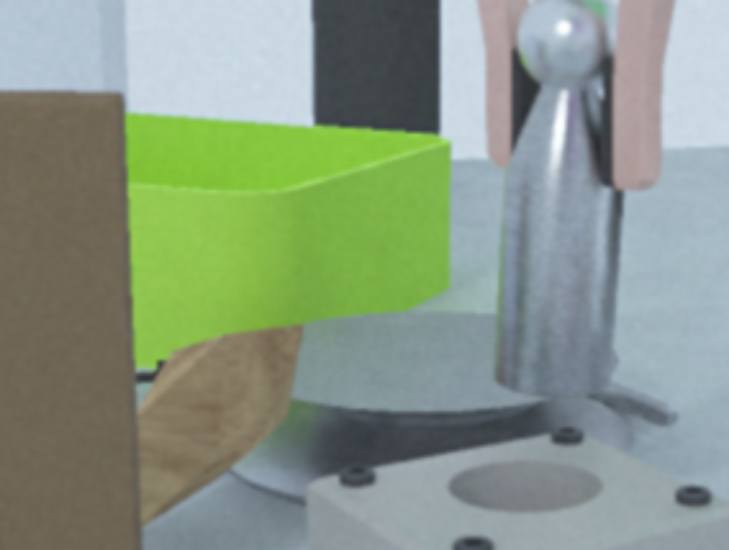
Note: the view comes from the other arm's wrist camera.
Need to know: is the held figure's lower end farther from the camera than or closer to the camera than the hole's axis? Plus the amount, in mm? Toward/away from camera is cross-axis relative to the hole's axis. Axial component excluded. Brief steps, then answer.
Leading end at [552, 381], hole at [525, 485]
Gap along the axis ≈ 11.9 mm
Pushed straight in, it lands at [550, 453]
Its miss has a component of 32.5 px farther from the camera
Scale that way ≈ 2.13 px/mm
Offset = 32.5 / 2.13 = 15.3 mm
Answer: farther, 15.3 mm
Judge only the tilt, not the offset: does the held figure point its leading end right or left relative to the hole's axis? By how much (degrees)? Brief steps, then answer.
Leading end at [552, 381]
50 mm back along its center line: [572, 64]
If it were straight, that would be at [558, 63]
The difference has a component of 13.3 px right
At about 6.64 px/mm, that's 13.3 / 6.64 = 2.0 mm
Its top leans asin(2.0 / 50) = 2° that way, so its leading end points left
Answer: left, 2°
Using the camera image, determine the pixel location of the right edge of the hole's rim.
[602, 485]
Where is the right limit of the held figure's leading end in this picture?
[608, 384]
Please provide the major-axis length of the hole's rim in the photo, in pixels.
155 px
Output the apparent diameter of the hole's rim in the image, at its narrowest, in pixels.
52 px
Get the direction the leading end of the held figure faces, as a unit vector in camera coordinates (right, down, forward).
[-0.09, 0.97, 0.21]
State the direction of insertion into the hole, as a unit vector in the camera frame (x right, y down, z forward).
[-0.05, 0.97, 0.22]
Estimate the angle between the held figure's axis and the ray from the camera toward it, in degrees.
74°
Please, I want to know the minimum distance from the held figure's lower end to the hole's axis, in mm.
15.7 mm
